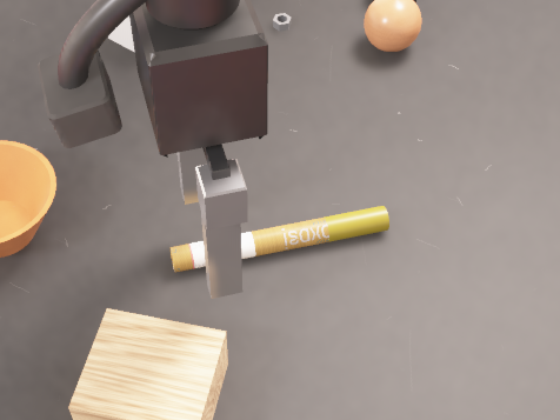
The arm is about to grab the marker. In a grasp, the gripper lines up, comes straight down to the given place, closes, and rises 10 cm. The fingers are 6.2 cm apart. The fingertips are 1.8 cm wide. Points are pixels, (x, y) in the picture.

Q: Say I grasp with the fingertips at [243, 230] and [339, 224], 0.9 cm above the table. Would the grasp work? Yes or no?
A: No
